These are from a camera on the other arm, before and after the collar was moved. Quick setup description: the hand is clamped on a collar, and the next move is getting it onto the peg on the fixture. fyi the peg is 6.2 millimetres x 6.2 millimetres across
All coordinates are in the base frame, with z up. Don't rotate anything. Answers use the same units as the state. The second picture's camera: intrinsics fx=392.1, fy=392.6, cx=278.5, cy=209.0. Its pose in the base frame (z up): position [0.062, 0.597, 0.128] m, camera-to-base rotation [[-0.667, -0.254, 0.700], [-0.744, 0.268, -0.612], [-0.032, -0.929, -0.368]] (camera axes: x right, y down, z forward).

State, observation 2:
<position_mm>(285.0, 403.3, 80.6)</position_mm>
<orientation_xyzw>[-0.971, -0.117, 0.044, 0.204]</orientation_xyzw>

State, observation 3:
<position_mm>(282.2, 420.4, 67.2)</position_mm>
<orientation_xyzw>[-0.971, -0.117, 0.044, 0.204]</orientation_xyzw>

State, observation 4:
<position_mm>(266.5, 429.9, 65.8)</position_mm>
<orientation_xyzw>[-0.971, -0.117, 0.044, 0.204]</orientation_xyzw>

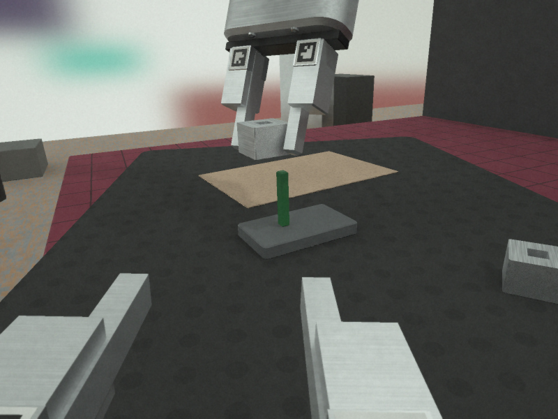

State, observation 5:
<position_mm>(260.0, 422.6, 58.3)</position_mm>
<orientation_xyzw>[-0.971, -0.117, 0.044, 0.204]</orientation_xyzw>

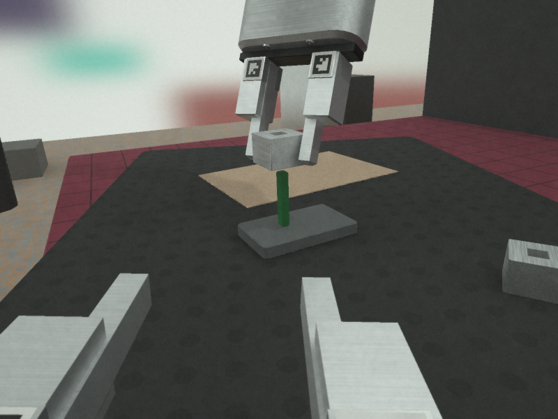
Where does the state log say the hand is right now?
(260.0, 422.6, 58.3)
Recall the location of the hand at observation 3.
(282.2, 420.4, 67.2)
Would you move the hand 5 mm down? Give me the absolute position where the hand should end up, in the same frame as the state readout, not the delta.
(260.0, 422.6, 53.3)
